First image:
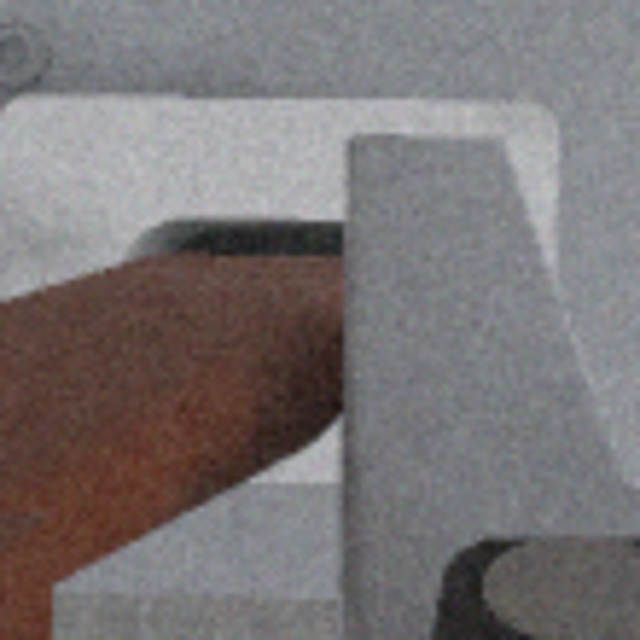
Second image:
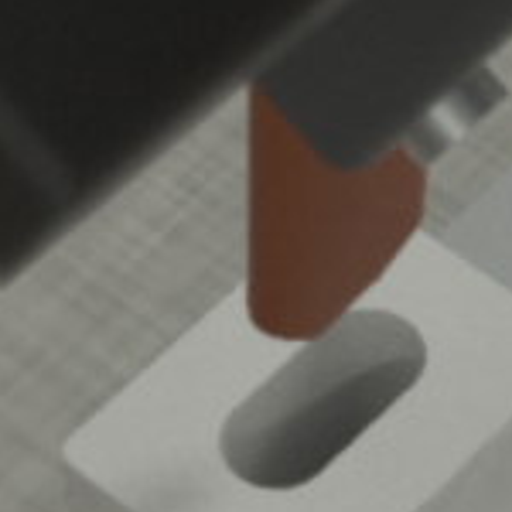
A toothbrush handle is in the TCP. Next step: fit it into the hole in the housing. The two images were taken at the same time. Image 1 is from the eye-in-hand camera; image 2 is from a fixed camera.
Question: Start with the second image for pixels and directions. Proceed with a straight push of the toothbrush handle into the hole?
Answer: Not yet. Tilt the toothbrush handle's back end 5° away from the camera, pivoting on its leading end. Then push it straight in.
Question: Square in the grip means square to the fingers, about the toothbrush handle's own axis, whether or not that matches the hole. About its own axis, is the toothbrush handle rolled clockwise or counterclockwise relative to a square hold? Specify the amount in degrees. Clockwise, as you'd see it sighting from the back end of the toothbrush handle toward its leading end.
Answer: 0°
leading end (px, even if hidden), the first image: [267, 300]
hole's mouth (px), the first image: [275, 290]
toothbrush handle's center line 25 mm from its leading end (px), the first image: [205, 337]
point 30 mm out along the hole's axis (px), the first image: [250, 293]
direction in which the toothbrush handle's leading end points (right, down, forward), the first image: [0.10, -0.04, 0.99]
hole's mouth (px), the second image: [323, 397]
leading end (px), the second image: [334, 293]
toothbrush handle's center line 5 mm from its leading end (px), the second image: [336, 249]
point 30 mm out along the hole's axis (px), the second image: [336, 98]
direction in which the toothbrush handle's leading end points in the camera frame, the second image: [-0.03, 0.49, 0.87]
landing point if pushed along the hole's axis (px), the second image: [329, 400]
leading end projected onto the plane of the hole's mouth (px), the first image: [275, 298]
